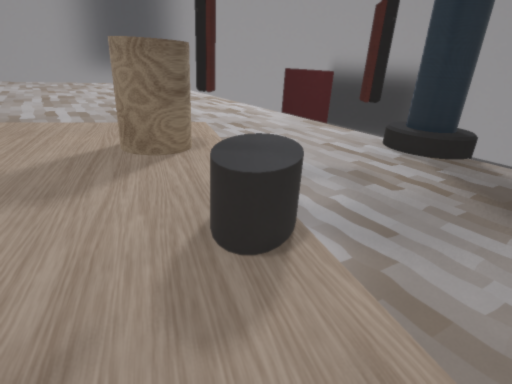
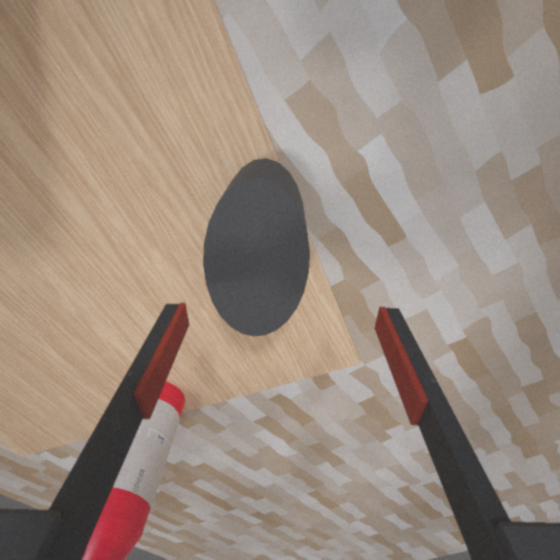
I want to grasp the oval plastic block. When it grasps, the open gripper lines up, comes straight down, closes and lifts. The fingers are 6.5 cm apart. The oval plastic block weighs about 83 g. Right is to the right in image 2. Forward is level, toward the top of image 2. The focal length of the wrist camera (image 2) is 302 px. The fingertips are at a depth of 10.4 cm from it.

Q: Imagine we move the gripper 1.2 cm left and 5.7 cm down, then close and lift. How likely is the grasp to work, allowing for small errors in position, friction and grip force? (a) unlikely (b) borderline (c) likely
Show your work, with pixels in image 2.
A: Open fingertips: (194, 244) and (323, 246)
Their height above the table: 0.5 cm
Way in: clear.
The fingers overlap it by 3.1 cm from their tips.
Width at the pads: 4.2 cm
Once gripped, the pads press on it head-on.
Weight: about 83 g
Center of mass: (259, 249), 0.4 cm horizontally from the middle of where it's gripped
The pads can hold that.
Answer: c

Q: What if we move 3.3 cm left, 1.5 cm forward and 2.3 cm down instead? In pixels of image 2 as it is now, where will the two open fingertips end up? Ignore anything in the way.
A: (113, 245) and (282, 248)

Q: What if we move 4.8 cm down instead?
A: (215, 251) and (350, 253)
